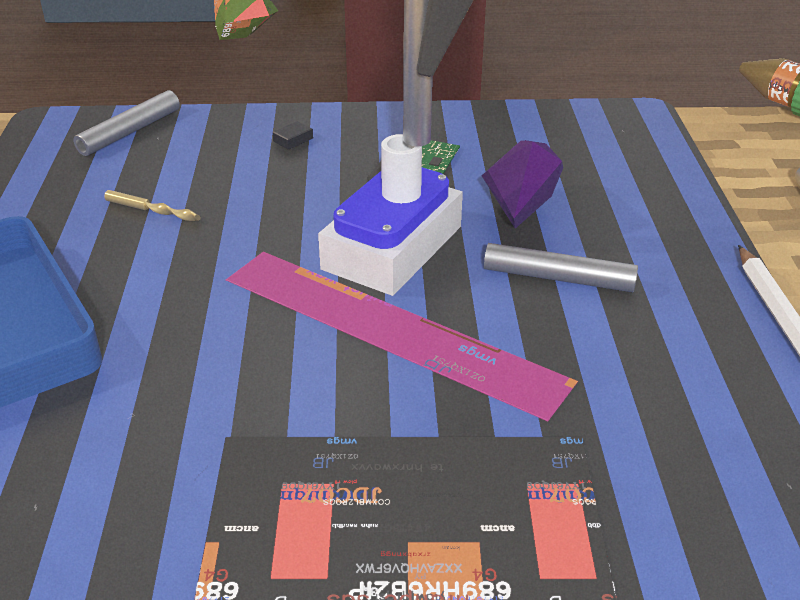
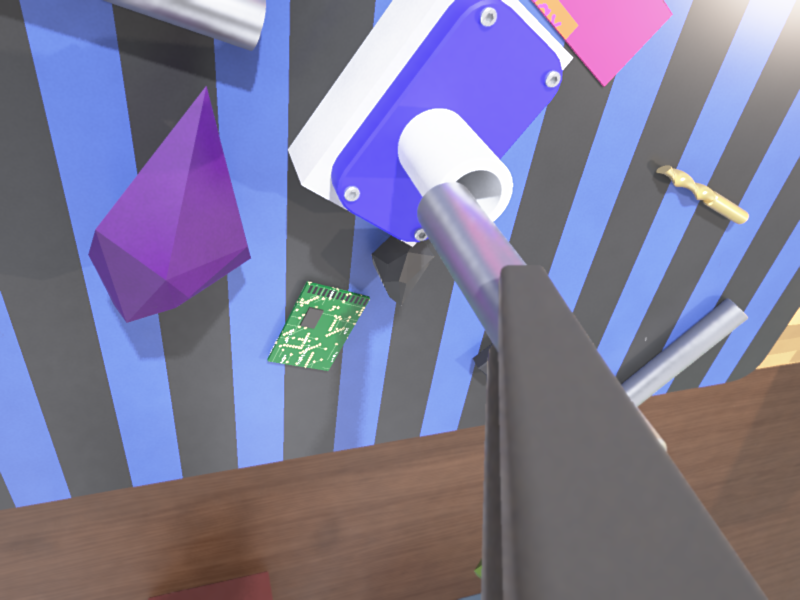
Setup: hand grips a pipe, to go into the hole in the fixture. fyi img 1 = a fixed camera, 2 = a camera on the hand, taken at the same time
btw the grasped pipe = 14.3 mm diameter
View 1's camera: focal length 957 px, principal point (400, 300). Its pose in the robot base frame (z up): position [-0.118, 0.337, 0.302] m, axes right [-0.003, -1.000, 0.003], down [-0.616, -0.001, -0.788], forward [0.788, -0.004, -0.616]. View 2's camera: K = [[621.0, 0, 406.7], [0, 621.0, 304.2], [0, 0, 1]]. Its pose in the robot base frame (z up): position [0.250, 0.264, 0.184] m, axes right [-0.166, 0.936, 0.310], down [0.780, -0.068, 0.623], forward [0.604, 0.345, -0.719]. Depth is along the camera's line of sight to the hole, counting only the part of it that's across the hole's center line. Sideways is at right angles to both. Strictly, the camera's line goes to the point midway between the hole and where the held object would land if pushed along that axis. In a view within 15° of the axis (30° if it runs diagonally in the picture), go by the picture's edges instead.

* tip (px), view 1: (416, 139)
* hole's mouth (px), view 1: (401, 143)
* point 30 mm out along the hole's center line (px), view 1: (402, 89)
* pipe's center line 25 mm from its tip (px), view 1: (417, 94)
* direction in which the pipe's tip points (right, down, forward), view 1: [0.00, 0.79, 0.62]
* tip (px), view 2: (444, 208)
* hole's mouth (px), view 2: (474, 197)
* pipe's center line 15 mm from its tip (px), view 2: (468, 242)
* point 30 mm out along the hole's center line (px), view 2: (529, 268)
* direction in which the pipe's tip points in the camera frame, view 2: [-0.31, -0.62, 0.72]
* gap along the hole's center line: 1 mm
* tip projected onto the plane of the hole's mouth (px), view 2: (443, 205)
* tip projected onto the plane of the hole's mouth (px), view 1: (416, 141)

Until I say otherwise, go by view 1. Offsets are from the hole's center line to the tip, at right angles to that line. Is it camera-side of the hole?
No.

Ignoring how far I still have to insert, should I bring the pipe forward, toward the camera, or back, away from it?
I should bring it forward.
